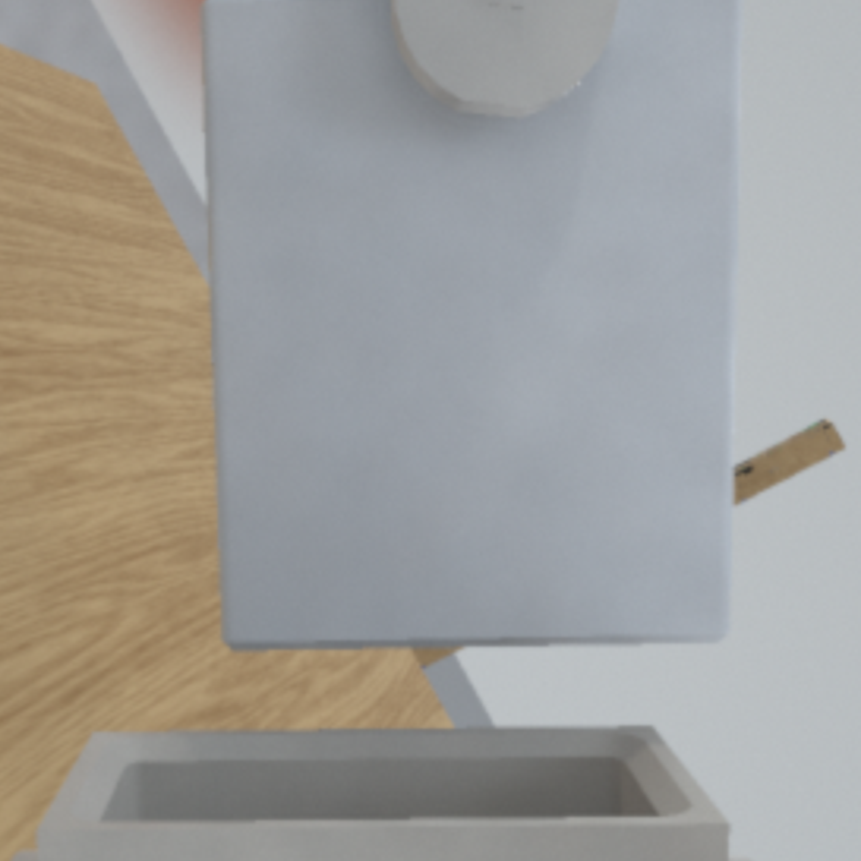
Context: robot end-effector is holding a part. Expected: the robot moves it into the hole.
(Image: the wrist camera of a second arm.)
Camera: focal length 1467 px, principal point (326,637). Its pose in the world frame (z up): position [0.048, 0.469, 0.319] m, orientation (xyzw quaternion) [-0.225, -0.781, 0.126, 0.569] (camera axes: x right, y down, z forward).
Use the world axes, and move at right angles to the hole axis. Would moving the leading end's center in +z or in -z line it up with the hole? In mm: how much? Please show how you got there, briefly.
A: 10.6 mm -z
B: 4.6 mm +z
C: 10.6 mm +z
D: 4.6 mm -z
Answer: Move right ≈ -8.7 mm, along [-0.19, 0.49, 0.85]
Move away from the camera ≈ -17.6 mm, along [-0.98, -0.09, -0.16]
z: -8.7 × 0.85 + -17.6 × -0.16 = -4.6 mm
Answer: D

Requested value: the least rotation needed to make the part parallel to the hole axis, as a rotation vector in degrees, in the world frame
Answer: [-1, 2, 3]

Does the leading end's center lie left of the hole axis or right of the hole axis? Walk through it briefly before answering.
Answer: Leading end at (468,631), hole at (377,772)
Gap along the axis ≈ 9.4 mm
Pushed straight in, it lands at (467,721)
Its miss has a component of 89.9 px right
Scale that way ≈ 10.38 px/mm
Offset = 89.9 / 10.38 = 8.7 mm
Answer: right

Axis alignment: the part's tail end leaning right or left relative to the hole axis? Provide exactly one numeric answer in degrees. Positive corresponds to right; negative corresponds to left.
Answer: -1

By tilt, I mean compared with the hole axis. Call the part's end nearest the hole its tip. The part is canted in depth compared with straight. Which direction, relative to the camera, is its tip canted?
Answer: Toward the camera

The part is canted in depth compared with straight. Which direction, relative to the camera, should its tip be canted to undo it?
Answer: Away from the camera

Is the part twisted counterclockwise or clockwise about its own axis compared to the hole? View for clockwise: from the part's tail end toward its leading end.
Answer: clockwise

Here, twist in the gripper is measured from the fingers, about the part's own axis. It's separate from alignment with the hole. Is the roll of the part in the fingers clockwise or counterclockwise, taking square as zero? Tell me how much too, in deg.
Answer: 5° clockwise

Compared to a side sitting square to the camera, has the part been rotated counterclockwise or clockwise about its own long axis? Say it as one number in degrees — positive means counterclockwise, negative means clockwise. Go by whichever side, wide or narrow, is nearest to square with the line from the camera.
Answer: 3

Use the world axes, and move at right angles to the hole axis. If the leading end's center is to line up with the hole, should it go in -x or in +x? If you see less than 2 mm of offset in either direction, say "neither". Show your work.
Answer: Move right ≈ -8.7 mm, along [-0.19, 0.49, 0.85]
Move away from the camera ≈ -17.6 mm, along [-0.98, -0.09, -0.16]
x: -8.7 × -0.19 + -17.6 × -0.98 = 18.9 mm
Answer: +x

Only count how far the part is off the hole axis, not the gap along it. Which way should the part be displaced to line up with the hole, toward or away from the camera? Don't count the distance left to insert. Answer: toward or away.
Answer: toward

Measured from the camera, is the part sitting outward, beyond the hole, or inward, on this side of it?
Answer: Outward

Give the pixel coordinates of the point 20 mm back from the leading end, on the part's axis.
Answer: (466,431)

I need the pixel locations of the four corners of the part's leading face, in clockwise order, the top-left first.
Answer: (248,622), (678,614), (719,642), (231,651)

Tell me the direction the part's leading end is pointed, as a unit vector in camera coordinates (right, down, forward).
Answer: [0.02, 0.99, 0.15]

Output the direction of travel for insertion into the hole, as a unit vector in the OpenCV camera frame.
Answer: [0.01, 0.98, 0.21]

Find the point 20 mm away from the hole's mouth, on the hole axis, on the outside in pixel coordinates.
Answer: (376,555)

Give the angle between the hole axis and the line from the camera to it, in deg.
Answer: 73

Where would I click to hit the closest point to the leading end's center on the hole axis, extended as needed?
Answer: (376,672)
